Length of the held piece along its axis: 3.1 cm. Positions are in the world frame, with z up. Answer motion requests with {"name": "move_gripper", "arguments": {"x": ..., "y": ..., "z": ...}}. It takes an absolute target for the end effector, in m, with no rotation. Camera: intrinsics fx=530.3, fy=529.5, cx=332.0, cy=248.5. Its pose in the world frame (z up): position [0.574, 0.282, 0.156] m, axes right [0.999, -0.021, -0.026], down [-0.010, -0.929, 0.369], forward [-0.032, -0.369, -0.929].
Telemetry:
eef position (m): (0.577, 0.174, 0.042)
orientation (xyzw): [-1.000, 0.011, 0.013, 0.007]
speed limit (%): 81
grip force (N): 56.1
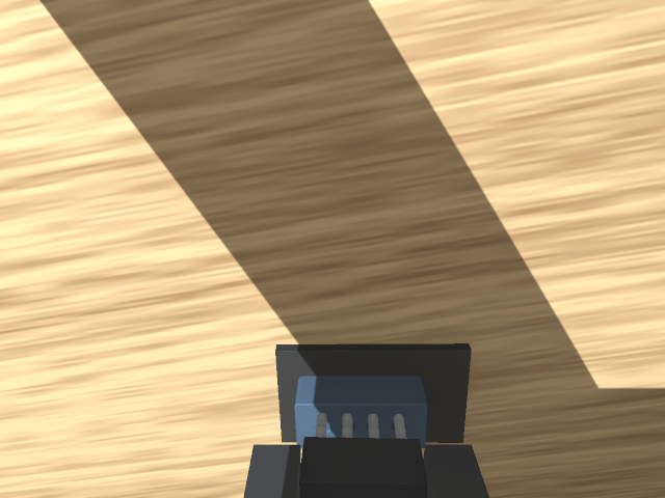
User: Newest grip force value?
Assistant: 56.1 N

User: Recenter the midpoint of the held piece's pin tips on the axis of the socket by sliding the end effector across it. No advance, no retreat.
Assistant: {"name": "move_gripper", "arguments": {"x": 0.577, "y": 0.168, "z": 0.042}}
